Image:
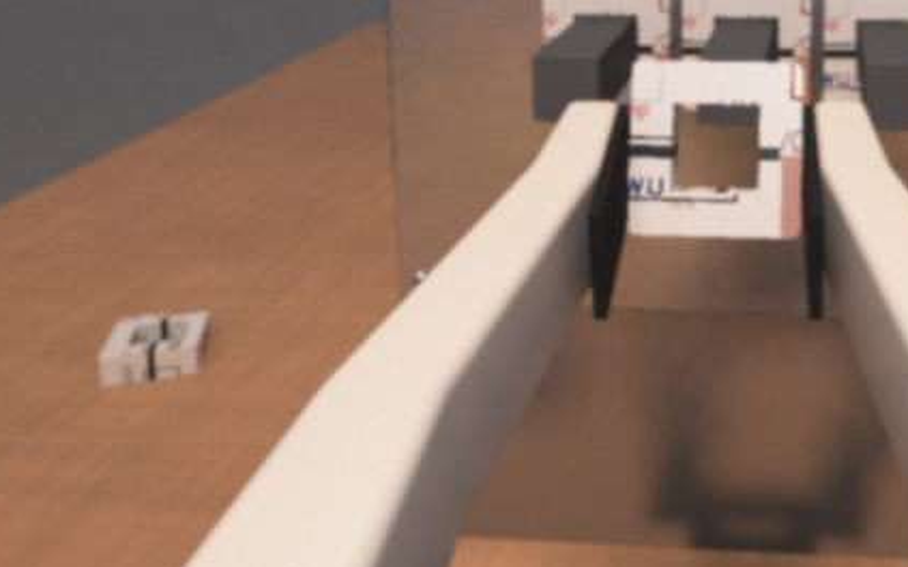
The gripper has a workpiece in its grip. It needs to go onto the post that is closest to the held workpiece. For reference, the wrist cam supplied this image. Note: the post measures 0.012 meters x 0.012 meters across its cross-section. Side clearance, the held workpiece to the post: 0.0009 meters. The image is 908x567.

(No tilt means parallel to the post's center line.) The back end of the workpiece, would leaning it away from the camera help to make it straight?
Yes
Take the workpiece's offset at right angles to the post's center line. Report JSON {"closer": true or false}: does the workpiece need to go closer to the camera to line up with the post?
{"closer": true}
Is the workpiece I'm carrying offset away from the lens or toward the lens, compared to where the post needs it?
It's offset away from the lens.
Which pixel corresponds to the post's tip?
[730, 93]
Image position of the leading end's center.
[720, 145]
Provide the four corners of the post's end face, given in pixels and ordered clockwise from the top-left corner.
[696, 60], [764, 61], [763, 127], [696, 125]
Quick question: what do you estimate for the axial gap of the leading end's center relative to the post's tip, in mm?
15 mm
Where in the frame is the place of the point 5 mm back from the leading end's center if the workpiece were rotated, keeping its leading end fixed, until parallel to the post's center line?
[716, 155]
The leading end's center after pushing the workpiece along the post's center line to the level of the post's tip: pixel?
[729, 118]
